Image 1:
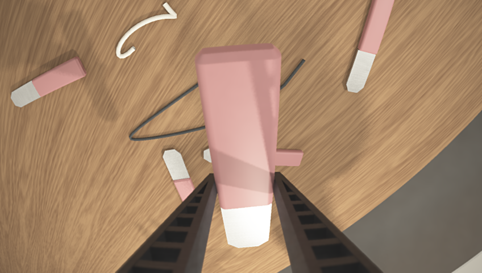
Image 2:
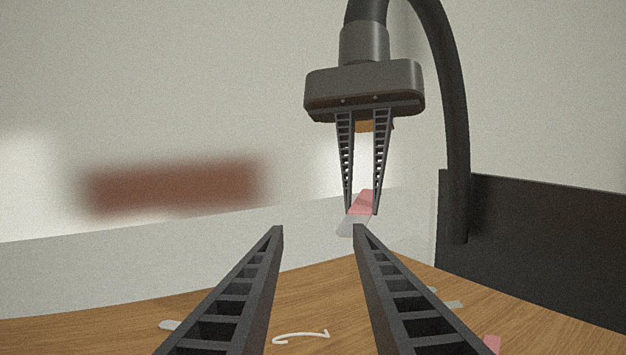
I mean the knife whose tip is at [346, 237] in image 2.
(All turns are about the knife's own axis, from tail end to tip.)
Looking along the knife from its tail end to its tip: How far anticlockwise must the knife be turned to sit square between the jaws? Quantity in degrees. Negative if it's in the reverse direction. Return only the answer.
-4

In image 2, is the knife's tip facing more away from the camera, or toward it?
toward

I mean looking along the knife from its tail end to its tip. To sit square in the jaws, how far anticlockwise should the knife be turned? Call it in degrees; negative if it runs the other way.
-4

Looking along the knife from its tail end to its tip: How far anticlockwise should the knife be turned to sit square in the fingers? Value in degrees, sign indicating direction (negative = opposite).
-4

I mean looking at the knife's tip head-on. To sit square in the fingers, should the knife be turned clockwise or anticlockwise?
anticlockwise
